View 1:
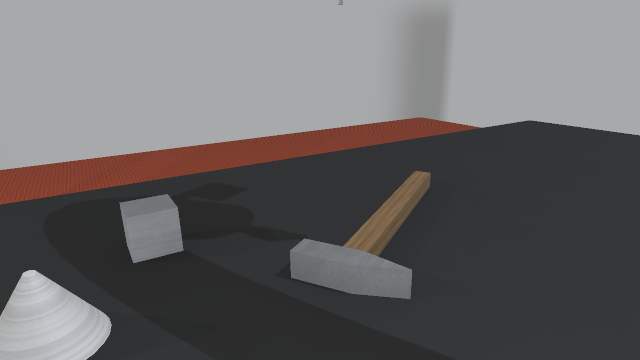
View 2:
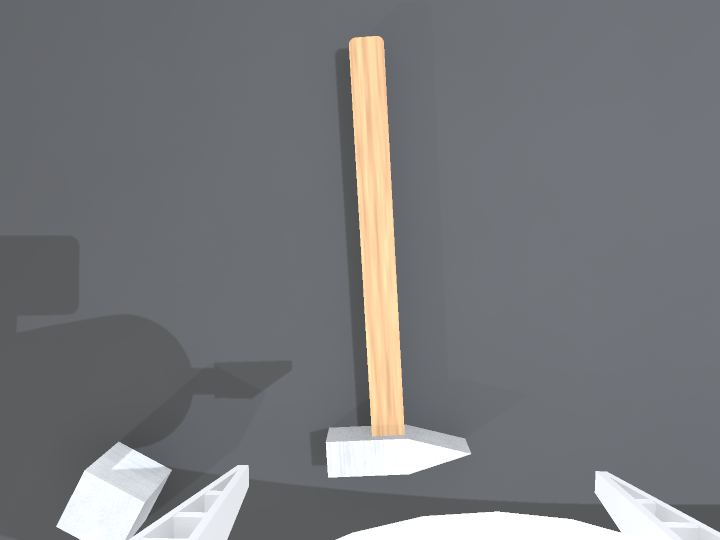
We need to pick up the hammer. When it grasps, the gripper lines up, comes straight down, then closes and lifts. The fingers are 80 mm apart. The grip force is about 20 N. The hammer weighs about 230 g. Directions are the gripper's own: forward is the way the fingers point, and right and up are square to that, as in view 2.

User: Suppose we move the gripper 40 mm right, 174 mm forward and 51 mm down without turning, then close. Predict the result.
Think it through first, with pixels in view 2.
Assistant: Open fingertips: (394, 414) and (534, 416)
Their height above the table: 3 mm
Way in: a finger hits the hammer at (395, 427).
Answer: A finger hits the hammer on the way in.

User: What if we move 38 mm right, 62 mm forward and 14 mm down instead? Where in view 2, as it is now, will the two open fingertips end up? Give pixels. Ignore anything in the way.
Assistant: (401, 430) and (631, 434)

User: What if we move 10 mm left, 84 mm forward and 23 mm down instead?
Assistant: (276, 429) and (477, 432)
